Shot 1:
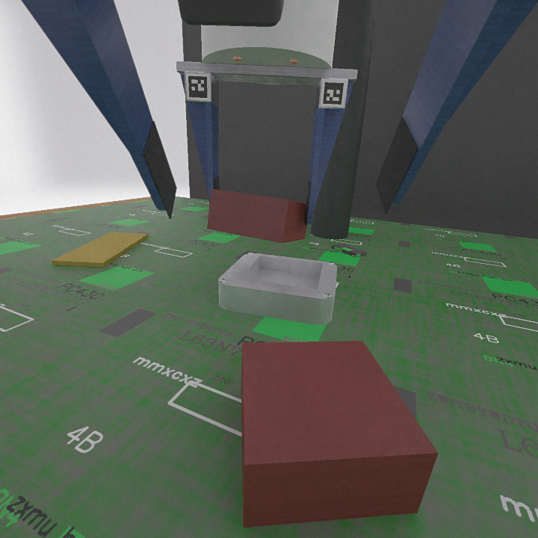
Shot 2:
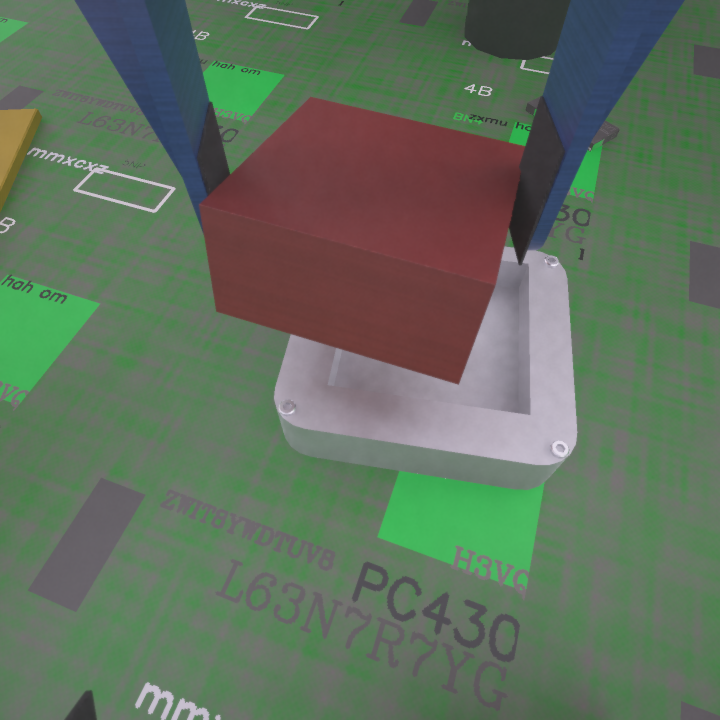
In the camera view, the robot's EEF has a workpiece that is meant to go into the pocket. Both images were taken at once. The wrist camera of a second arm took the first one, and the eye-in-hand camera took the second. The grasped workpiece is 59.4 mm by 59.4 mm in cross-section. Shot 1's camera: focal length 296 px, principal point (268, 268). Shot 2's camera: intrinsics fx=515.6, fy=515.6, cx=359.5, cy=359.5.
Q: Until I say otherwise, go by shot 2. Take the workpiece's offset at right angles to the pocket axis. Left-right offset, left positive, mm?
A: 21 mm
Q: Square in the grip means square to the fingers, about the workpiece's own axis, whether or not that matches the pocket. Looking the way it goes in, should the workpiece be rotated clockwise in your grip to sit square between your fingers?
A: No
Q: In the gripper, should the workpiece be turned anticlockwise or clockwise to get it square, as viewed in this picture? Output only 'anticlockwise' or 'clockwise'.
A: anticlockwise
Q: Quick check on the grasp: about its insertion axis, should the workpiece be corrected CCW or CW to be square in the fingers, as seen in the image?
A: CCW
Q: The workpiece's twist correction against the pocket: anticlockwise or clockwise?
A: The twist correction is anticlockwise.
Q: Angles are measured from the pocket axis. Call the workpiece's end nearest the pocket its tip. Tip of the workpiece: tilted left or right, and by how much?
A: Left by 4°
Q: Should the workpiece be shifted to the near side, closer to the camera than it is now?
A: No
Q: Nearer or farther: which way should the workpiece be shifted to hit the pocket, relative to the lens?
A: Farther
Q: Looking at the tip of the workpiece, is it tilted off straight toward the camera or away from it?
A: Toward
